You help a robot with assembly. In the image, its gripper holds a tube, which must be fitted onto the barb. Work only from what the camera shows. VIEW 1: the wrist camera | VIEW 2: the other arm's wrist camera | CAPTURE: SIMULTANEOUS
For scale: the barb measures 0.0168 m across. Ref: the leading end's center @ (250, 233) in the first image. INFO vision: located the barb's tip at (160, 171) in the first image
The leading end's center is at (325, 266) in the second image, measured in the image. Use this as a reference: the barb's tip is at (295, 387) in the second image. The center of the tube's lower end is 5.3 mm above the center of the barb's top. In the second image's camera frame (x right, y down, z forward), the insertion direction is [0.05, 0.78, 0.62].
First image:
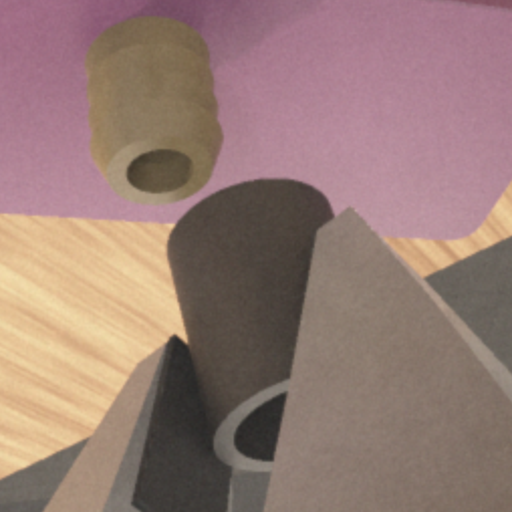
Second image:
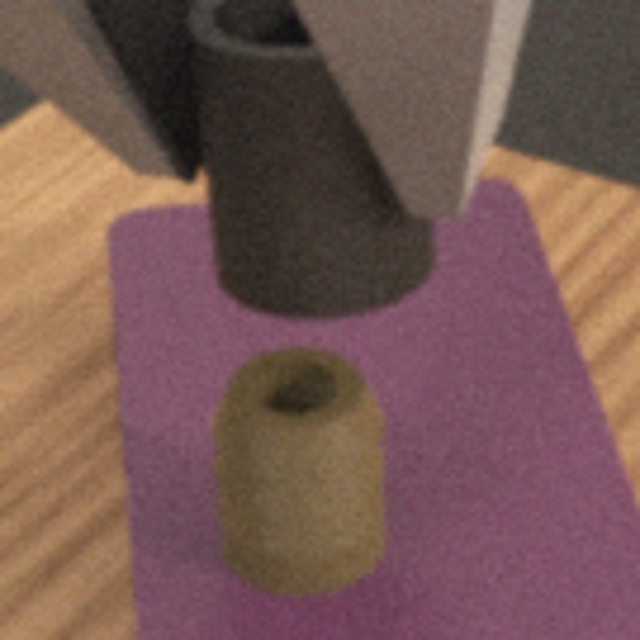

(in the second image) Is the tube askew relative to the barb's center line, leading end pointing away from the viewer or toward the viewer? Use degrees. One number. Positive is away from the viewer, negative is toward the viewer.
-6

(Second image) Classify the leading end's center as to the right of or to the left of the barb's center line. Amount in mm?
3 mm right

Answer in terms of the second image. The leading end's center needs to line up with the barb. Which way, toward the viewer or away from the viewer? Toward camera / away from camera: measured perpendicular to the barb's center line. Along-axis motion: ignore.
toward

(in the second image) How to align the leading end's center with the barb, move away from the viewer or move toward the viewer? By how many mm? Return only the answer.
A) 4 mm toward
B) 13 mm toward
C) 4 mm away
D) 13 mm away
B
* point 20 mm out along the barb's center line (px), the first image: (175, 309)
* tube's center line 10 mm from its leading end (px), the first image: (270, 298)
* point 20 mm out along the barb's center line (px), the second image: (288, 209)
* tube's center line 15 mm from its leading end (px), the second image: (314, 126)
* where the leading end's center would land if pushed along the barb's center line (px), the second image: (326, 310)
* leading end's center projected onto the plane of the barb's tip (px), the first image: (244, 200)
